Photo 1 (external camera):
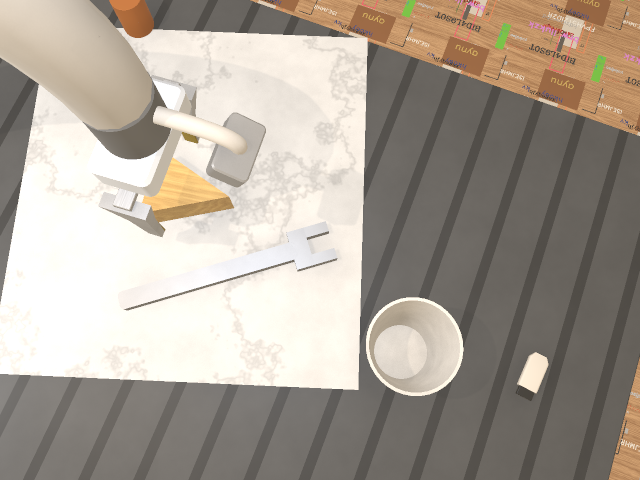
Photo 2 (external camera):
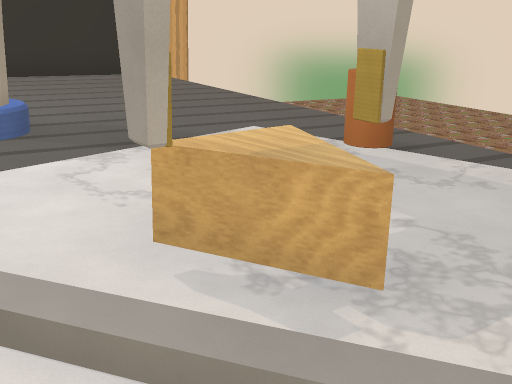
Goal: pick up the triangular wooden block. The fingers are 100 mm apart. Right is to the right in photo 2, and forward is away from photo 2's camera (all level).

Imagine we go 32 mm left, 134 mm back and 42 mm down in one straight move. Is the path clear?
No.
